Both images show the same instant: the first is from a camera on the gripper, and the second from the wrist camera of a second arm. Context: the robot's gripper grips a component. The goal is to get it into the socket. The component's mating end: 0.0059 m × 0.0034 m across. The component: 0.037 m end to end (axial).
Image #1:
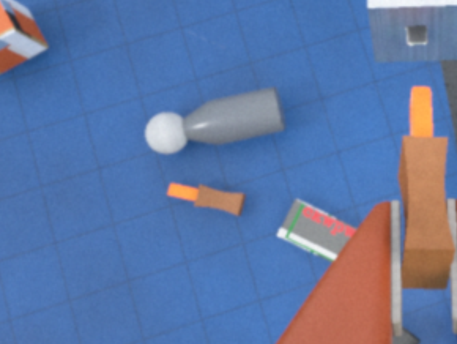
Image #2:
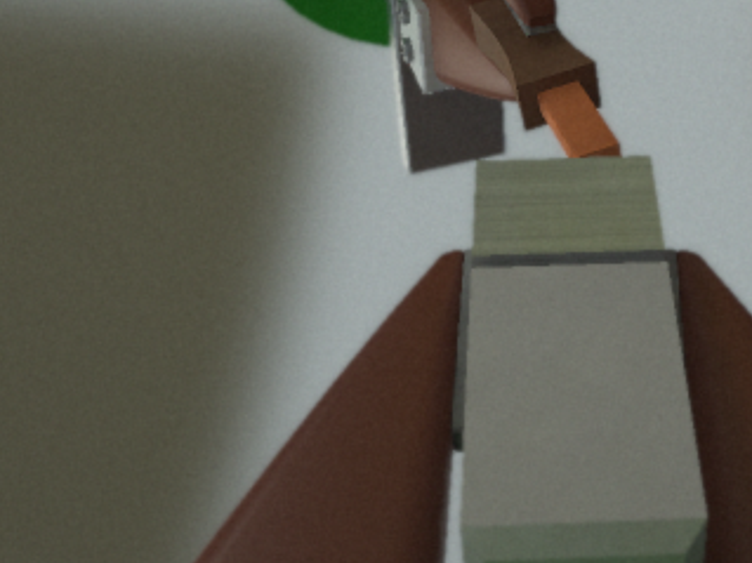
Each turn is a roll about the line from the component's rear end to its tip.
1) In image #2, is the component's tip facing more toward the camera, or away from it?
Toward
